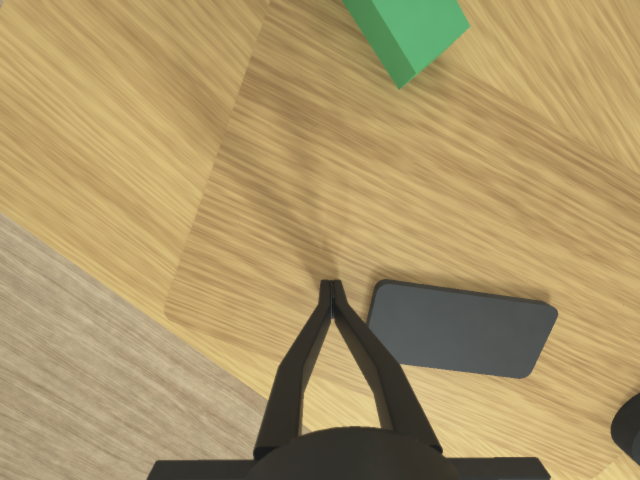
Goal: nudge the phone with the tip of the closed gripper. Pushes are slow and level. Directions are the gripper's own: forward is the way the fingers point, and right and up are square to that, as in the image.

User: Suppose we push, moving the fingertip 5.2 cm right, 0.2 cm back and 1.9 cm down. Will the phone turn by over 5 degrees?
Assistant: No.

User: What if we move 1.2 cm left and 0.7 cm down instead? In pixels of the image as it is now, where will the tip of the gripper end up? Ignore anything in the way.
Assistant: [315, 297]
